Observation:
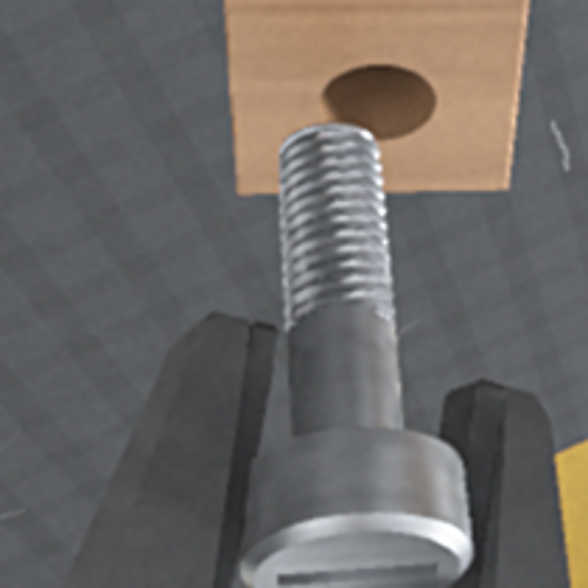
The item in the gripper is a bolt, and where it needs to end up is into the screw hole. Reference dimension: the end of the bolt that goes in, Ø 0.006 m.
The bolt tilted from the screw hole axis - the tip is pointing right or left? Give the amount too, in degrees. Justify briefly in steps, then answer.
Tip at (328, 150)
20 mm back along its center line: (350, 469)
If it were straight, that would be at (332, 458)
The difference has a component of 17.1 px right
At about 19.79 px/mm, that's 17.1 / 19.79 = 0.9 mm
Its back end leans asin(0.9 / 20) = 3° that way, so its tip points left
Answer: Left, 3 degrees
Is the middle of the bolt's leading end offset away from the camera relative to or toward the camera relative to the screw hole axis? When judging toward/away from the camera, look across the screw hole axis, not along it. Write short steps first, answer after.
Tip at (328, 150), screw hole at (377, 103)
Gap along the axis ≈ 4.4 mm
Pushed straight in, it lands at (327, 93)
Its miss has a component of 11.1 px toward the camera
Scale that way ≈ 10.92 px/mm
Offset = 11.1 / 10.92 = 1.0 mm
Answer: Toward
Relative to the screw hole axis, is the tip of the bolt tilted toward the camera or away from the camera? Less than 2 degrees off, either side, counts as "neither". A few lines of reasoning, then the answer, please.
If it were straight, the bolt would be seen about 51° from end-on
It's seen about 54° from end-on
Its back end leans 54 - 51 = 3° away from the camera, so its tip points toward the camera
Answer: Toward
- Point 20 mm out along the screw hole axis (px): (389, 391)
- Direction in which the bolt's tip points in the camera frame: [-0.09, -0.76, 0.64]
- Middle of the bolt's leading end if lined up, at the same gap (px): (380, 159)
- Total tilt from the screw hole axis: 4 degrees
